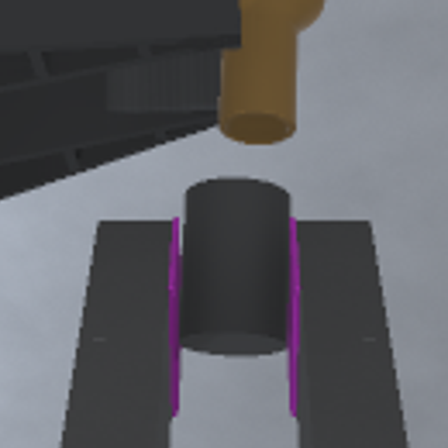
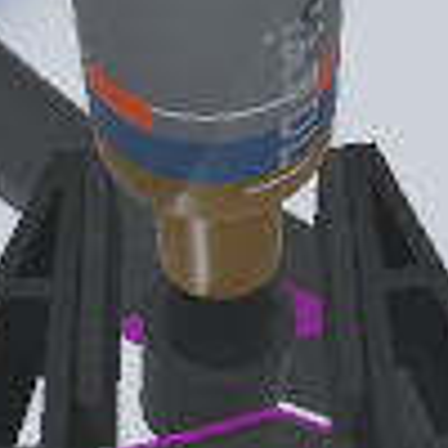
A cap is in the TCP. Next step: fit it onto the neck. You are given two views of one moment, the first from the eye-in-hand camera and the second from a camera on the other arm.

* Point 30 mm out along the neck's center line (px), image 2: [227, 380]
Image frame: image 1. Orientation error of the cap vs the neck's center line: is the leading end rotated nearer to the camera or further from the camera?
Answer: Nearer
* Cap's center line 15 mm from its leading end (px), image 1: [234, 302]
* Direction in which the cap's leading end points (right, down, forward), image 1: [0.04, -0.93, 0.36]
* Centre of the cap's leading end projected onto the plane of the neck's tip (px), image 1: [240, 129]
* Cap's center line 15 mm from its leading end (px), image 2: [211, 380]
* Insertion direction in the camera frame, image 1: [0.04, -0.90, 0.43]
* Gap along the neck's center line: 0.010 m
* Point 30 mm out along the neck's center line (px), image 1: [249, 339]
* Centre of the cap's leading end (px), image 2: [219, 317]
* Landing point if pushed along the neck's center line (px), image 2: [217, 270]
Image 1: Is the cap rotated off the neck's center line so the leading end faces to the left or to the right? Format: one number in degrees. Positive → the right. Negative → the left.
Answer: 0
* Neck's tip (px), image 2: [220, 249]
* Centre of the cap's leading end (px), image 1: [238, 194]
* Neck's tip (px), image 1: [257, 129]
